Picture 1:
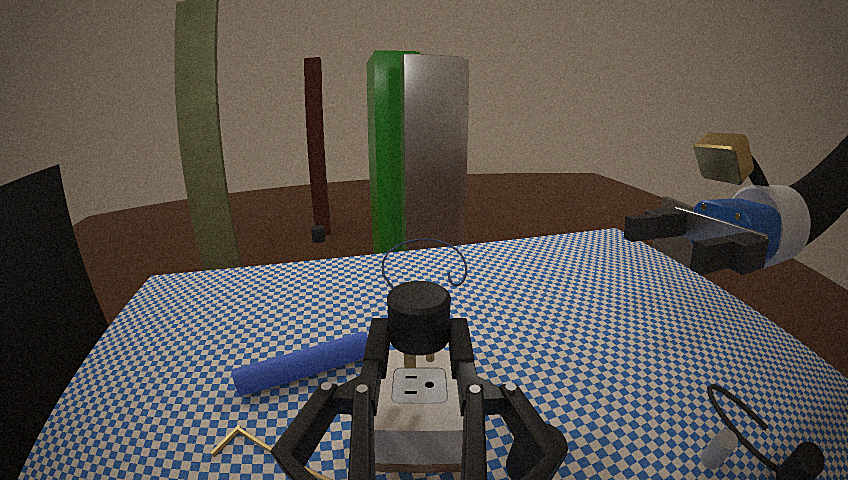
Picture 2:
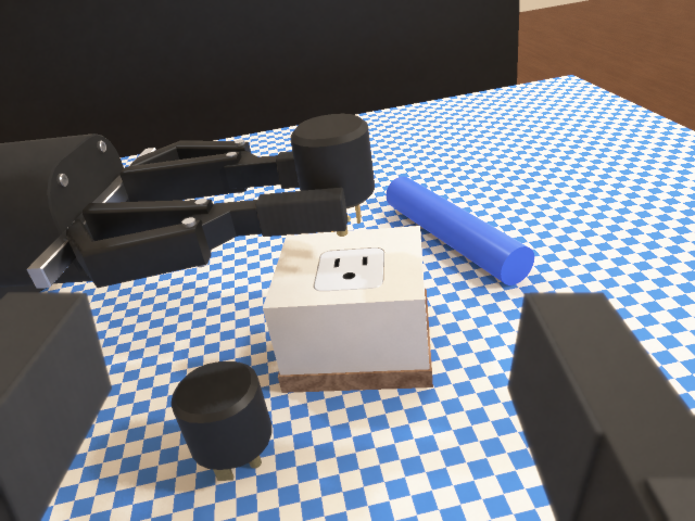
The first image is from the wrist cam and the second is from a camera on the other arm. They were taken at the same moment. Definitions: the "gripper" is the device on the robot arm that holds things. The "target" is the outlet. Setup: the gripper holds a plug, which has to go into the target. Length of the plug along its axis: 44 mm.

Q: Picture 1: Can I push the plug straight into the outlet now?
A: Yes. It's lined up and straight, so push it straight in.
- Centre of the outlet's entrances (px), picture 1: [419, 384]
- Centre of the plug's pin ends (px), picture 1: [419, 359]
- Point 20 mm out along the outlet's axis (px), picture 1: [419, 361]
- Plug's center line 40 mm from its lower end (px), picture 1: [418, 301]
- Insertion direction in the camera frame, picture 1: [0.00, 0.92, 0.38]
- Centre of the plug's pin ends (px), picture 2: [343, 227]
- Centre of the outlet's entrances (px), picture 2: [350, 268]
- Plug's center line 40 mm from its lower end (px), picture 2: [330, 136]
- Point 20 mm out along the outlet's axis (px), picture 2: [344, 229]
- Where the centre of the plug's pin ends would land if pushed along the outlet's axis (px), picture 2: [350, 268]
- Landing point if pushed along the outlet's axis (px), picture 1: [419, 384]
